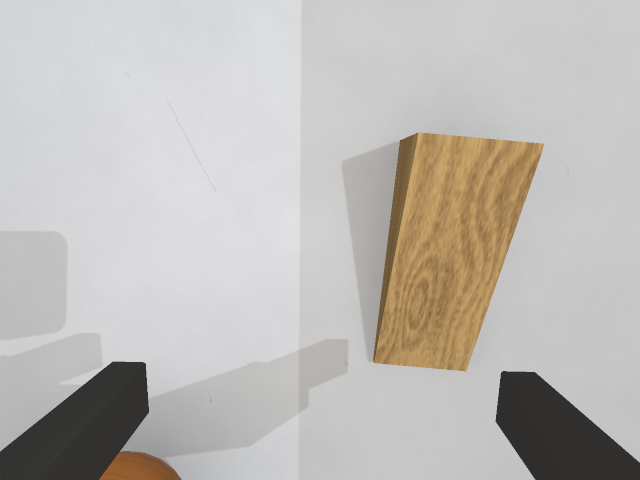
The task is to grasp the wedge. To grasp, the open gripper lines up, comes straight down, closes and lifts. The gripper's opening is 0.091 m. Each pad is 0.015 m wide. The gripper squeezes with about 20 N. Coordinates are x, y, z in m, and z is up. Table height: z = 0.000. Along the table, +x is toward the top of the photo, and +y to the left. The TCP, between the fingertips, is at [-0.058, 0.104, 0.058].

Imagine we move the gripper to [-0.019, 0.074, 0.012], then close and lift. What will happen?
It's held firmly, and lifts cleanly.

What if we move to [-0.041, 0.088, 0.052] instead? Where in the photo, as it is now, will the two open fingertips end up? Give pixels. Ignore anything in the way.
[214, 315] and [556, 323]

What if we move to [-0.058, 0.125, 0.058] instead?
[66, 387] and [415, 396]
